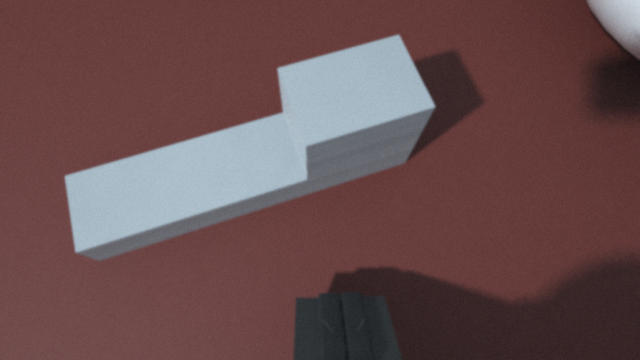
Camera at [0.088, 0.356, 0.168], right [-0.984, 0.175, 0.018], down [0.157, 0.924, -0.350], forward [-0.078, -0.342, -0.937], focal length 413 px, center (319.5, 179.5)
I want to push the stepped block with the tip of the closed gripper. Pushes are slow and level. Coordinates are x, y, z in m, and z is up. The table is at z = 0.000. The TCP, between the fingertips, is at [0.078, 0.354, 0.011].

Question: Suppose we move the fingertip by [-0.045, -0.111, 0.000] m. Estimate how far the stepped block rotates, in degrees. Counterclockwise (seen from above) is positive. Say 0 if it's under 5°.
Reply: 37

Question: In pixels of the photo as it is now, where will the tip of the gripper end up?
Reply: [389, 53]
